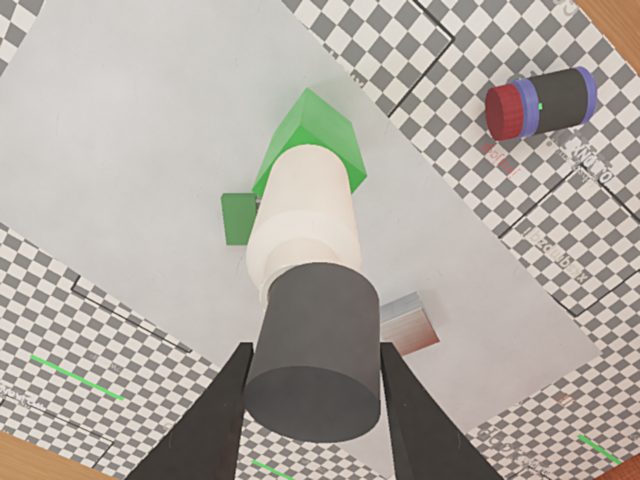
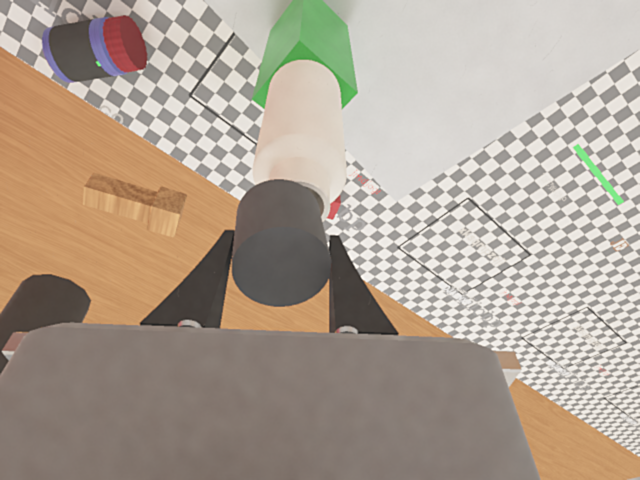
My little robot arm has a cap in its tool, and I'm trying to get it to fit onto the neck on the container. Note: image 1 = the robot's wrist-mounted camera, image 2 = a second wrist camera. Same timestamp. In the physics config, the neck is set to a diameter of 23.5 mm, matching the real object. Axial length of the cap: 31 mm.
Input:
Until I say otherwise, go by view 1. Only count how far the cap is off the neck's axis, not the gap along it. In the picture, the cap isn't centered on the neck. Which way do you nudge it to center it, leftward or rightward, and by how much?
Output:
Leftward, 6.5 mm
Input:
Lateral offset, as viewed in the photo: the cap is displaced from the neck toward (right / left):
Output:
Right
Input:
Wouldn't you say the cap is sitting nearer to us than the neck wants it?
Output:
Yes
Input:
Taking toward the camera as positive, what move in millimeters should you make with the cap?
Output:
-1.7 mm
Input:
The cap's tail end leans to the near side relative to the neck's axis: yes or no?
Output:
no
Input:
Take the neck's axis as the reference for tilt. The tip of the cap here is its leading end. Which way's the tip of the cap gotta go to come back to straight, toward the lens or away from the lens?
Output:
Away
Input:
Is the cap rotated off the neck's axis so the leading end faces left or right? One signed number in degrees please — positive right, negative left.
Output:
6
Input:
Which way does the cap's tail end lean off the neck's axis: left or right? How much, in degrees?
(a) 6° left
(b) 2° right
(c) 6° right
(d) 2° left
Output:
a
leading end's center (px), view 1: (324, 302)
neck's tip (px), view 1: (301, 298)
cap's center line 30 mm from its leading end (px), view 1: (311, 403)
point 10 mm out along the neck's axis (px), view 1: (299, 321)
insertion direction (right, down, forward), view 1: [0.00, -0.47, 0.88]
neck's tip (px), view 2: (297, 207)
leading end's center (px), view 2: (278, 216)
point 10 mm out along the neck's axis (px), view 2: (296, 225)
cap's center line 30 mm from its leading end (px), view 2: (282, 267)
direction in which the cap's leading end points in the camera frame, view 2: [-0.11, -0.55, 0.83]
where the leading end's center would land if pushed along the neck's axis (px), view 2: (279, 209)
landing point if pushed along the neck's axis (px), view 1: (324, 294)
